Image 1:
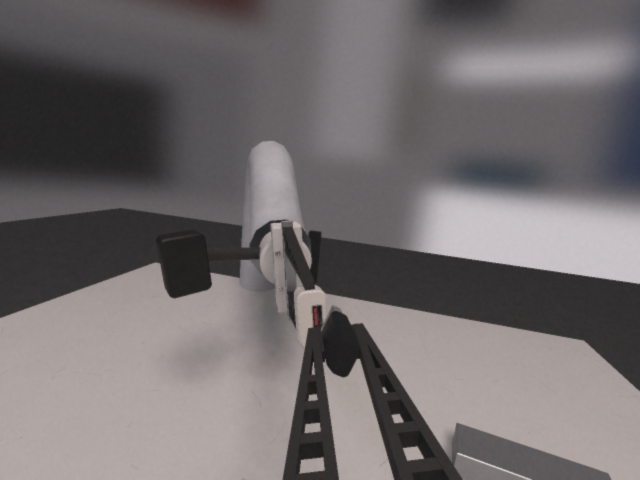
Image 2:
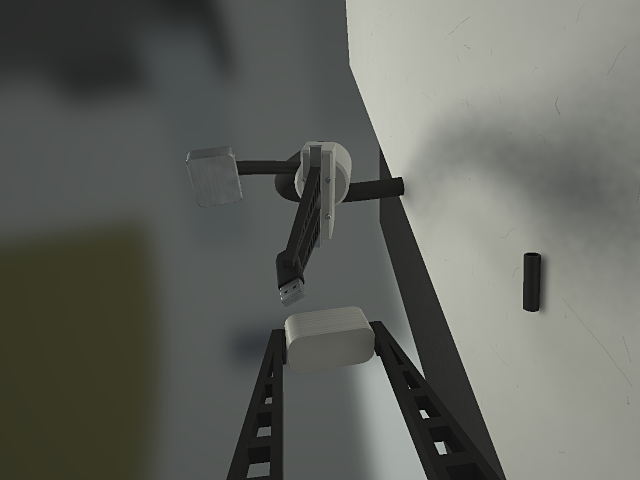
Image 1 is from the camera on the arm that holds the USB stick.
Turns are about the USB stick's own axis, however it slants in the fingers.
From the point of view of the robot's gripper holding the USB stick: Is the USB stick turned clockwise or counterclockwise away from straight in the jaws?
clockwise
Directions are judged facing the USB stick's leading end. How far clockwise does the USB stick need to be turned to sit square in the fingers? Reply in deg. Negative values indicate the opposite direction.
+30
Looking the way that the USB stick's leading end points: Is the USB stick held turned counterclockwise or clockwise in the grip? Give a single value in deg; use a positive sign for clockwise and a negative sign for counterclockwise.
+30
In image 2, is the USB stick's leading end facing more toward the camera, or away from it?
toward
